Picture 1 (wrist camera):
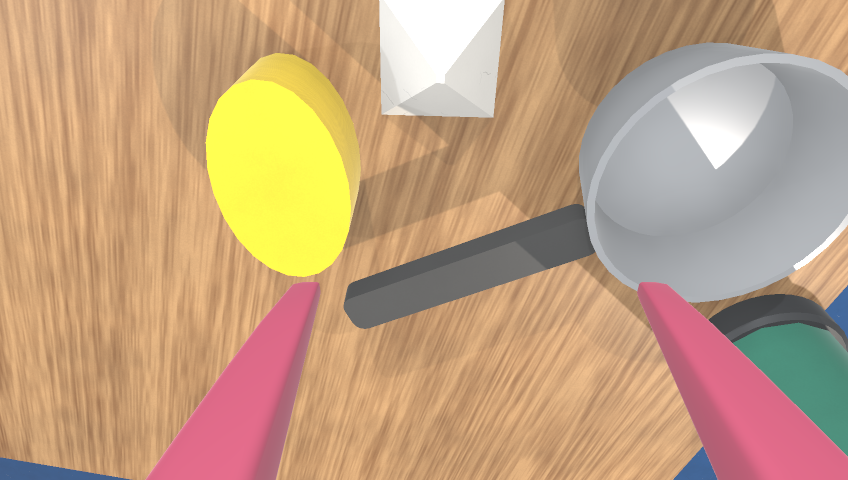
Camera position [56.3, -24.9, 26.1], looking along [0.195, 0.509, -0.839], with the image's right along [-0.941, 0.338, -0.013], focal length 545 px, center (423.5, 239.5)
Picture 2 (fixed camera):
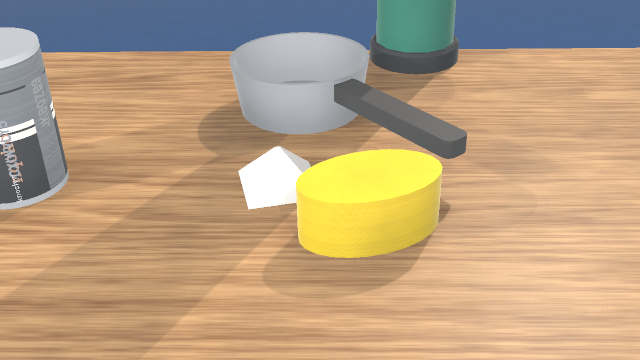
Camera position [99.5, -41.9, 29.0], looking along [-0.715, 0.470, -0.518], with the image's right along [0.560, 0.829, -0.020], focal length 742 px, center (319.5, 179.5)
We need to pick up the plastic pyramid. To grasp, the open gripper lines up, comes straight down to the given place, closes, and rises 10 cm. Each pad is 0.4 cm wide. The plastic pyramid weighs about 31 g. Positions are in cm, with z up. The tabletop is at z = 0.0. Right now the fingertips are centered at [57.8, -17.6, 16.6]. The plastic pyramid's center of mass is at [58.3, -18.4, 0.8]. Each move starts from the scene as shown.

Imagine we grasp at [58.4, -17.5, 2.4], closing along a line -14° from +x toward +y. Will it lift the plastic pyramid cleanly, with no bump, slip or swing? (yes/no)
no

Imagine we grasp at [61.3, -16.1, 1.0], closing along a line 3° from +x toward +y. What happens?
A finger hits the oval block on the way in.
